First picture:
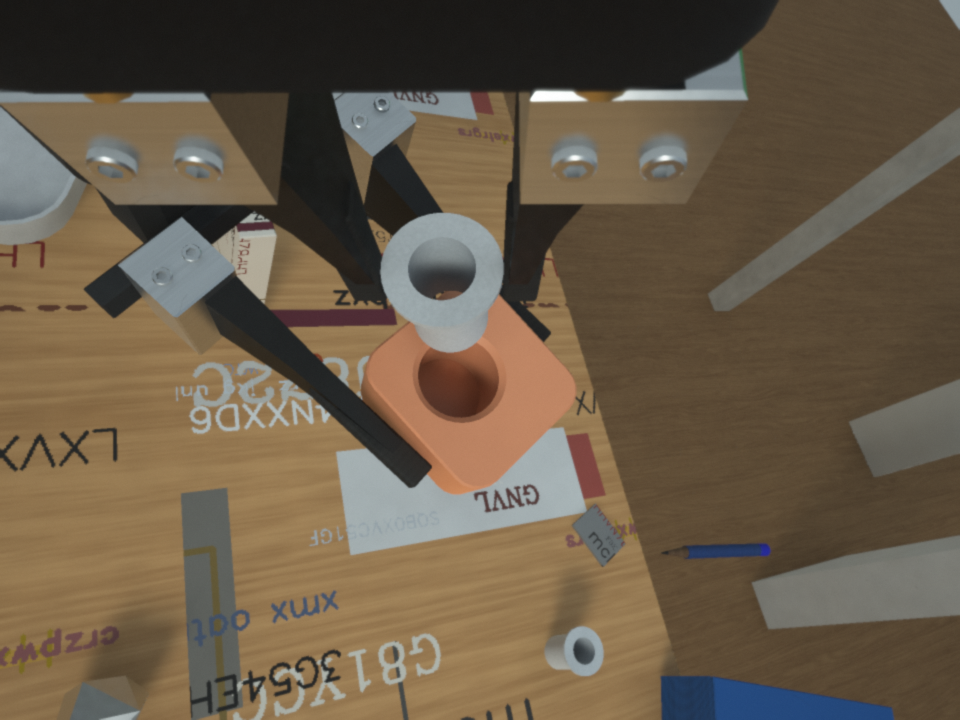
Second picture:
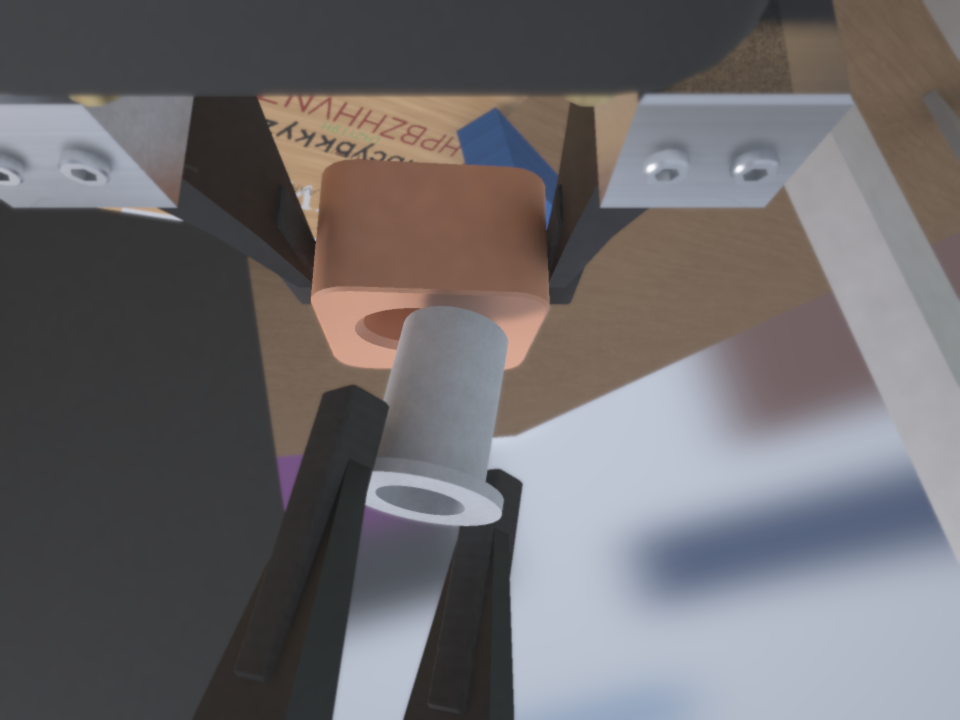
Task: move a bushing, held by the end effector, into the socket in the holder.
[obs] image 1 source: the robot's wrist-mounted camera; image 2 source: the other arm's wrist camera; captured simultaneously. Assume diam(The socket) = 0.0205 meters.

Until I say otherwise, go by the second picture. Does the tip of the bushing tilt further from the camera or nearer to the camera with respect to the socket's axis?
Further

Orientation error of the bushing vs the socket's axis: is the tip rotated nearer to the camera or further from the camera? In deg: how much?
10° further

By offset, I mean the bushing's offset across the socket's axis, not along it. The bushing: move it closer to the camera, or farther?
Farther

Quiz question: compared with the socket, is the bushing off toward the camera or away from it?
Toward it
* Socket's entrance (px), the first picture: (460, 375)
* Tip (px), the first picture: (450, 316)
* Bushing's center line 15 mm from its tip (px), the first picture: (446, 293)
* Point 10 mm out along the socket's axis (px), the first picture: (469, 365)
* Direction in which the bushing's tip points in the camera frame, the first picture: [0.01, 0.26, 0.96]
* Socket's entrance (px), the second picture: (417, 332)
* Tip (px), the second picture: (455, 336)
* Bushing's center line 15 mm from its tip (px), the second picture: (438, 416)
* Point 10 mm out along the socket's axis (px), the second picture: (416, 382)
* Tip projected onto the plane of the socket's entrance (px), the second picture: (456, 308)
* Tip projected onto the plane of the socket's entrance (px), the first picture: (446, 323)
